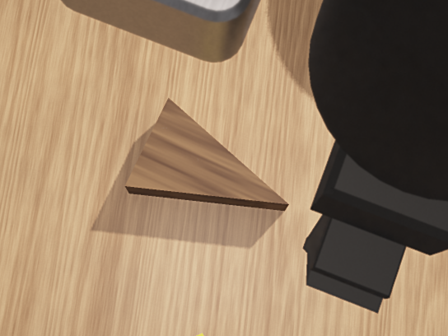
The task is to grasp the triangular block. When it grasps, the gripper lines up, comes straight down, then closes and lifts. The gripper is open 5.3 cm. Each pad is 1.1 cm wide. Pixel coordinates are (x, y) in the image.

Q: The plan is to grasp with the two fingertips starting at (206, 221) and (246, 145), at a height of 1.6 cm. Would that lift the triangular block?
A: Yes.
